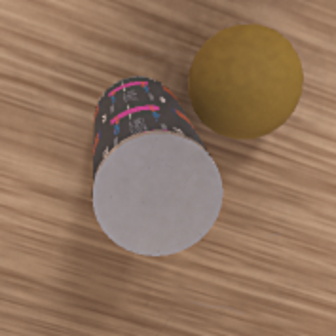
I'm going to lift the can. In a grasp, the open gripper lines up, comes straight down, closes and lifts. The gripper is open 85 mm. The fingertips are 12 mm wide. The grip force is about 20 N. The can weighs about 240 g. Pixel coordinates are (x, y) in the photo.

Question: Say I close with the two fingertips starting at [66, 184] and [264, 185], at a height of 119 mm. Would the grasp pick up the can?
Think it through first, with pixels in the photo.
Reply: Way in: clear.
The fingers overlap it by 15 mm from their tips.
Width at the pads: 53 mm
Once gripped, the pads press on it head-on.
Weight: about 240 g
Center of mass: [145, 151], 1 mm horizontally from the middle of where it's gripped
The pads can hold that.
Answer: Yes
